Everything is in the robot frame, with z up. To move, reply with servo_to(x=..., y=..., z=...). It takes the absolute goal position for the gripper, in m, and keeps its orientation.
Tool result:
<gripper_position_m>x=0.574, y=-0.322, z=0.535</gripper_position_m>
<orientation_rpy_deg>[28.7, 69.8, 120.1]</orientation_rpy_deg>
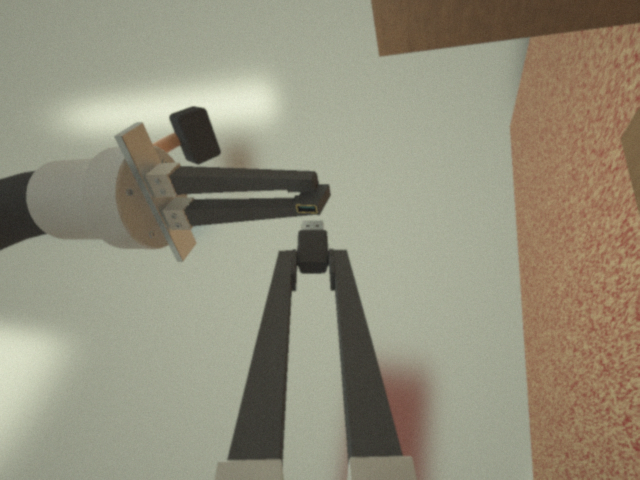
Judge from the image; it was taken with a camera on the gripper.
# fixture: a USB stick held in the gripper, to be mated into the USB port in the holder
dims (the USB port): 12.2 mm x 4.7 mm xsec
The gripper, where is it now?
x=0.574, y=-0.322, z=0.535
